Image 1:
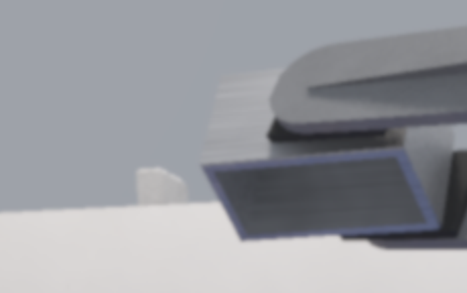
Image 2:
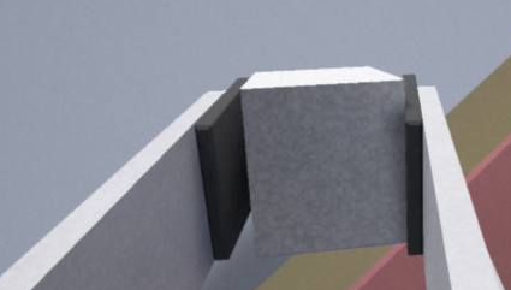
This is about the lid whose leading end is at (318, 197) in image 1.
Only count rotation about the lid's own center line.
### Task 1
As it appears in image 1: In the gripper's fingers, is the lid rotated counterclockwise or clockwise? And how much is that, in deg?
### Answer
Clockwise, 10°
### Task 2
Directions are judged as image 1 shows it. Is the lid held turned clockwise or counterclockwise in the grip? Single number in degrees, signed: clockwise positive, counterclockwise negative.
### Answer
10
